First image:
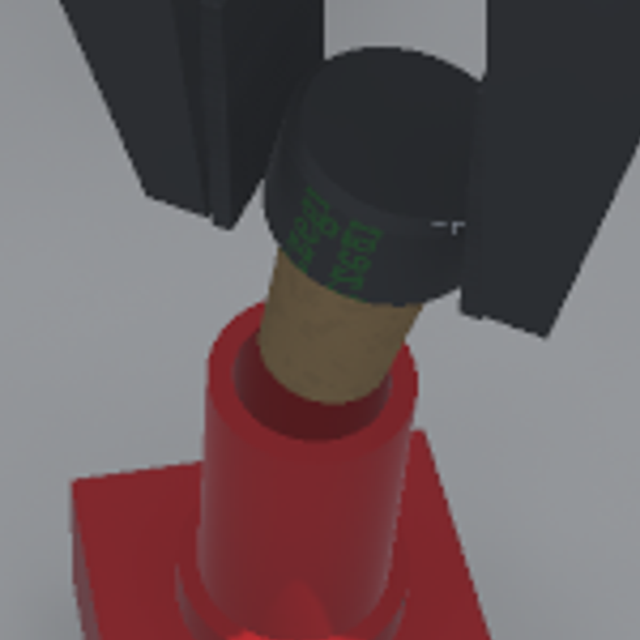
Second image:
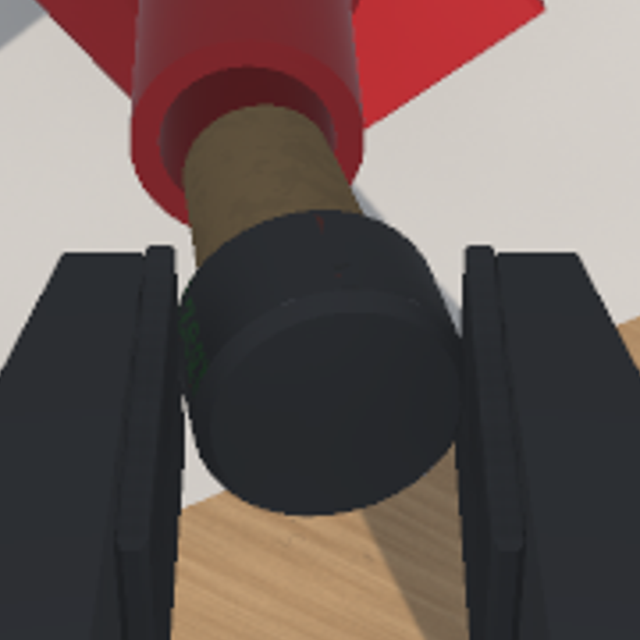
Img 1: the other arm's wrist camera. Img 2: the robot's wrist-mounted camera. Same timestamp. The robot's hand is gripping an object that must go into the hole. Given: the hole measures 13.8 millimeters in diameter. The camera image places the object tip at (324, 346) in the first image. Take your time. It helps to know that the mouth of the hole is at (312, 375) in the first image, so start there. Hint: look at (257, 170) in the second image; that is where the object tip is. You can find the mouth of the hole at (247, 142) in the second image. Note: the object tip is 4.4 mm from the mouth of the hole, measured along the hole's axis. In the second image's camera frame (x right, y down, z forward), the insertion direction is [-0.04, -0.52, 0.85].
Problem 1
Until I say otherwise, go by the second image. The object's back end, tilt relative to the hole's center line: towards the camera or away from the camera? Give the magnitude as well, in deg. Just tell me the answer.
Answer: 0°
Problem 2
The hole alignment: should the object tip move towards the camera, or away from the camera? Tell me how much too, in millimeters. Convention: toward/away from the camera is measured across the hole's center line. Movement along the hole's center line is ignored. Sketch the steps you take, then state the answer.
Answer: The second image: tip at (257, 170), hole at (247, 142)
The first image: tip at (324, 346), hole at (312, 375)
Let g be the gap along the axis, d the offset away from the second image's camera, and s the offset to the right in the second image
s ≈ 0.7 mm
In the second image it looks 2.1 mm out along the axis: 0.53 g + 0.85 d = 2.1
In the first image it looks 2.6 mm out along the axis: 0.6 g - 0.76 d - 0.26 s = 2.6
Solving: g = 4.3 mm, d = -0.2 mm
Final answer: 0.2 mm away
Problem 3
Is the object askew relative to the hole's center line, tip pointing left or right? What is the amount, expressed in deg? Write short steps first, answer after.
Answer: Tip at (257, 170)
20 mm back along its center line: (307, 326)
If it were straight, that would be at (262, 331)
The difference has a component of 45.6 px right
At about 14.77 px/mm, that's 45.6 / 14.77 = 3.1 mm
Its back end leans asin(3.1 / 20) = 9° that way, so its tip points left
Final answer: 9° left
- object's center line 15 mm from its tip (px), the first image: (363, 244)
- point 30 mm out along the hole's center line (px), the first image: (335, 144)
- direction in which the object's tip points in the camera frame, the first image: [-0.13, 0.61, 0.78]
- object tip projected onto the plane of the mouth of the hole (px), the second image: (256, 139)
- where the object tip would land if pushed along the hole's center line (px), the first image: (321, 376)
